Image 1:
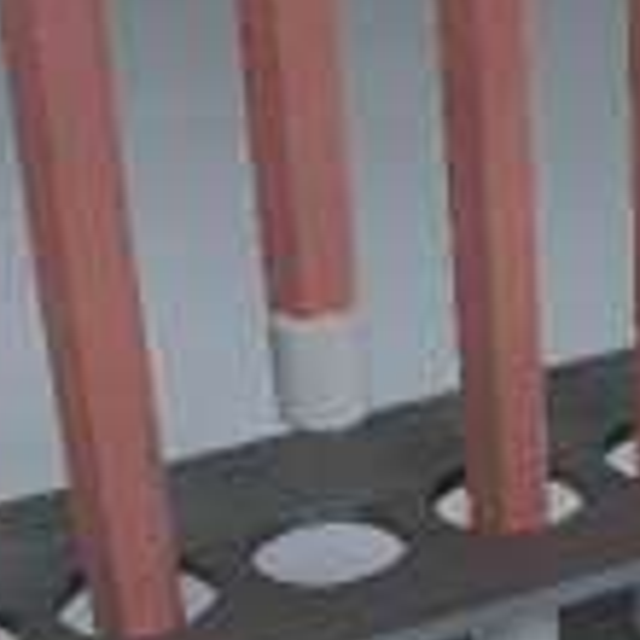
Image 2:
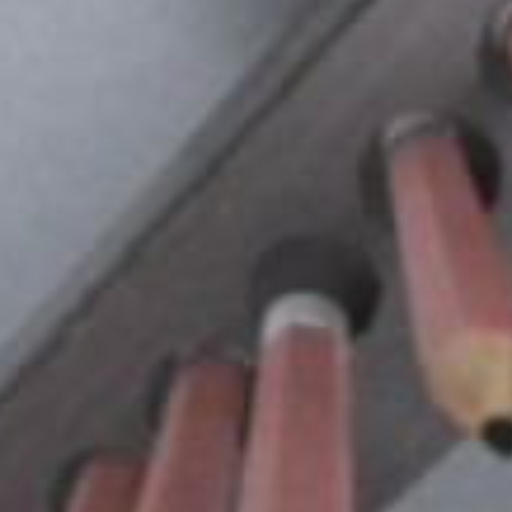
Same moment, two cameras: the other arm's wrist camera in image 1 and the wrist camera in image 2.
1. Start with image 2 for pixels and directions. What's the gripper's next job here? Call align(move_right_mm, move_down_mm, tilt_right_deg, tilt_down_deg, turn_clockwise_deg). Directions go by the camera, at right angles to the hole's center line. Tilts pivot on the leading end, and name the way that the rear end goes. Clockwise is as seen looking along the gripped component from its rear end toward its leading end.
align(0.5, -0.8, 0, 0, 0)
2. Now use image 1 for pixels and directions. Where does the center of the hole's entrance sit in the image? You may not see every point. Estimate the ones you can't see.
x=327, y=542
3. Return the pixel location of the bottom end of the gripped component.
x=325, y=418
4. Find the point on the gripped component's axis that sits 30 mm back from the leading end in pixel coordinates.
x=293, y=83
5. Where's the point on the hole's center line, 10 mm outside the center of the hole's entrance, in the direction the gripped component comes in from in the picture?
x=317, y=442
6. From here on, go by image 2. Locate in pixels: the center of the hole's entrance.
x=313, y=293
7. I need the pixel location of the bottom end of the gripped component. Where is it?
x=305, y=328
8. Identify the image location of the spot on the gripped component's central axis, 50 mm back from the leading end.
x=297, y=496
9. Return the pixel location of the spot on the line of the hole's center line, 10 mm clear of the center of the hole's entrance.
x=312, y=316
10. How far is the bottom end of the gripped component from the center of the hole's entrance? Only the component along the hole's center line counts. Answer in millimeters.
12.1 mm
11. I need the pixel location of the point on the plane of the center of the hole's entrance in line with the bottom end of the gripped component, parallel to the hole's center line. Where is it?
x=307, y=299
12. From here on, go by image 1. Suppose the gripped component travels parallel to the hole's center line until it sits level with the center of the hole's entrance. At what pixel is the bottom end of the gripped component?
x=337, y=539
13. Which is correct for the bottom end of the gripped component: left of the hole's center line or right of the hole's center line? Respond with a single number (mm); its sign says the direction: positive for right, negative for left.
0.9
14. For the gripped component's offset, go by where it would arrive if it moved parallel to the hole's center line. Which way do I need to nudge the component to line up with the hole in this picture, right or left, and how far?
Left, 0.9 mm
